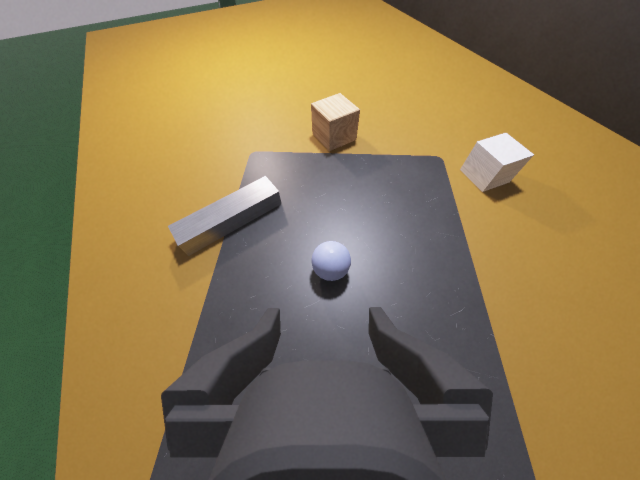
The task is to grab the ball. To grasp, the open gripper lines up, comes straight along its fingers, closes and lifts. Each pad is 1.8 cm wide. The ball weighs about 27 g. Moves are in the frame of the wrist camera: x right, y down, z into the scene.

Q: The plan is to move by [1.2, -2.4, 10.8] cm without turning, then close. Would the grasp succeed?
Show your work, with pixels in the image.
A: Open fingertips: [308, 264] and [360, 263]
Their height above the table: 3.7 cm
Way in: clear.
The fingers overlap it by 0.4 cm from their tips.
They meet a corner or a slope.
That's too steep for friction to hold.
Answer: No.

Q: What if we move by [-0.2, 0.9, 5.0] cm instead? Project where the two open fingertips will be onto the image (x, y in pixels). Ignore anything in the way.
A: [288, 312] and [354, 311]

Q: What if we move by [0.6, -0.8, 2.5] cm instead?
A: [293, 299] and [369, 298]

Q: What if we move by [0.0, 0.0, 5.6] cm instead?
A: [291, 299] and [355, 299]

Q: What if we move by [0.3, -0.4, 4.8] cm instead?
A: [293, 297] and [360, 297]

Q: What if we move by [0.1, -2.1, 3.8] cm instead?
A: [289, 278] and [360, 277]

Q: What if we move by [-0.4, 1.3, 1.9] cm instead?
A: [279, 332] and [357, 331]

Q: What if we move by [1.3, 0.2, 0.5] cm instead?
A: [301, 322] and [387, 321]

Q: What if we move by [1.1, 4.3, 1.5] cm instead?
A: [299, 377] and [380, 377]
